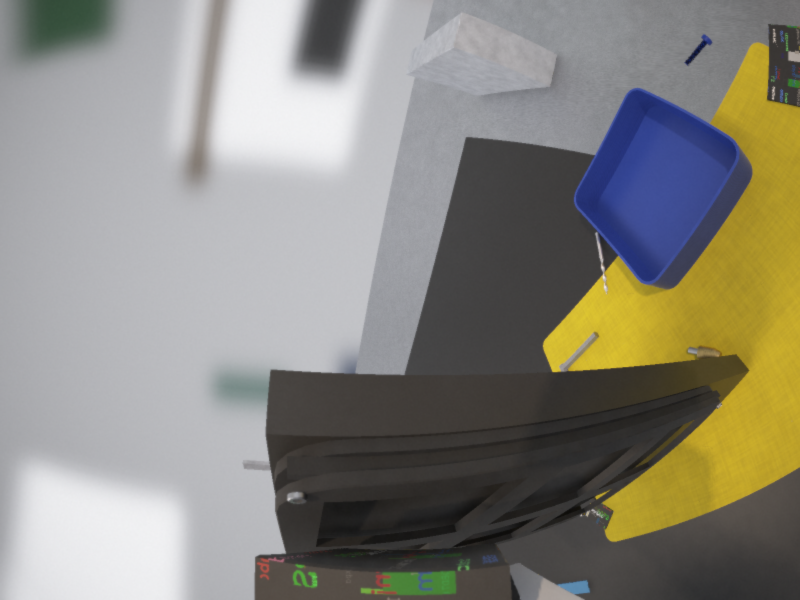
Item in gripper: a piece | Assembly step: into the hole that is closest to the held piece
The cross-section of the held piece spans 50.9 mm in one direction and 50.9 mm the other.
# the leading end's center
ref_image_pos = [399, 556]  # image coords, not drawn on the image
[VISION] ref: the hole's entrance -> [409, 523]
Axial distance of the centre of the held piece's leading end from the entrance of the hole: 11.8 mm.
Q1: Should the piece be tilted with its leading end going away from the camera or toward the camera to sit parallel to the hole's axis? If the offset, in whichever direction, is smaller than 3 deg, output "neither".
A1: away

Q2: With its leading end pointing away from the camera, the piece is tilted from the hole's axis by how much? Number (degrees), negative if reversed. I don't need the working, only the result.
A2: -13

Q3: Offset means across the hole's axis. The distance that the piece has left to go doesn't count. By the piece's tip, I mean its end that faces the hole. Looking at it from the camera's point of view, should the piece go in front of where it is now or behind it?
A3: behind

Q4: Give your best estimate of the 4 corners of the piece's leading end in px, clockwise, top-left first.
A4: [259, 554], [343, 547], [494, 543], [505, 561]

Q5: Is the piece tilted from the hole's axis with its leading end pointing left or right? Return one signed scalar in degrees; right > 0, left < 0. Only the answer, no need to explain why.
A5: 10

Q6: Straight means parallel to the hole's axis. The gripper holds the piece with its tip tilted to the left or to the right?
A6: The tip is tilted to the right.

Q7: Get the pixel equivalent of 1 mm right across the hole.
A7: 3.3

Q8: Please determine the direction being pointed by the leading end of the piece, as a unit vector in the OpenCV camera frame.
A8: [-0.03, -0.79, 0.61]

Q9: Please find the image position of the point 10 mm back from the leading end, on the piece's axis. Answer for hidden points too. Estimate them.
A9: [400, 591]

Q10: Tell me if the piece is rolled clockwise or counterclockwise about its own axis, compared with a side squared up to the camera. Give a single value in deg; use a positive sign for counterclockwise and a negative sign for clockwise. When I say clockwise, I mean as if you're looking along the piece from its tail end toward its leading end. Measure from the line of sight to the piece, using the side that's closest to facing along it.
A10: 13

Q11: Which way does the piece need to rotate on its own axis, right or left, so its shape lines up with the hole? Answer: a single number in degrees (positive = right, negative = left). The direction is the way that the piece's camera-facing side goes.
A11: 28

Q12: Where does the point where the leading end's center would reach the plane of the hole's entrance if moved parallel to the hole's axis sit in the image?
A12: [391, 516]
